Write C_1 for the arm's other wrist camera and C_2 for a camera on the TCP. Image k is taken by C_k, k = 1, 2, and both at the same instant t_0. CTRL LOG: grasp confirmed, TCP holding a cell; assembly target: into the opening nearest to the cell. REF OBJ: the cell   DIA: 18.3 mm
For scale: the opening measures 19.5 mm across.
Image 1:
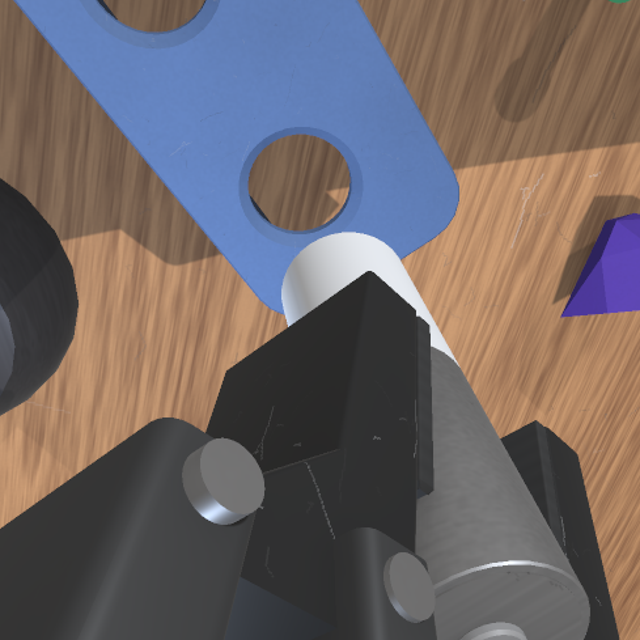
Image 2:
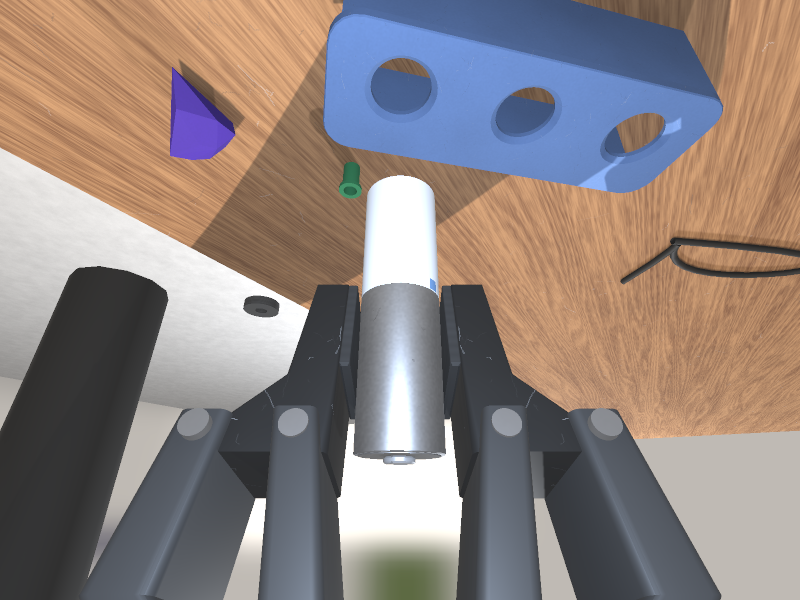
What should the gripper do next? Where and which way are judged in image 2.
It's lined up and straight, so guide it straight in.
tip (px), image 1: (344, 290)
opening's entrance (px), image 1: (302, 189)
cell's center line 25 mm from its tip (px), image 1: (381, 383)
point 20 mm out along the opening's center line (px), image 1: (318, 230)
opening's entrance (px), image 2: (401, 92)
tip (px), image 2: (400, 199)
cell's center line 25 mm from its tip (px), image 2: (400, 279)
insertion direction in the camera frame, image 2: [0.00, -0.90, 0.44]
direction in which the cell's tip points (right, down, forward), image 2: [0.00, -0.90, 0.44]
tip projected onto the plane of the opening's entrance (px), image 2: (401, 93)
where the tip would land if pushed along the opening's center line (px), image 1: (303, 187)

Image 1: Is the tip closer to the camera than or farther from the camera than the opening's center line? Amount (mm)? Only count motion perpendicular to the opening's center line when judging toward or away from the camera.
0.2 mm closer

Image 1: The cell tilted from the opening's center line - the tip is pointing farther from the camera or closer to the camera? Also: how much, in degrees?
0 deg
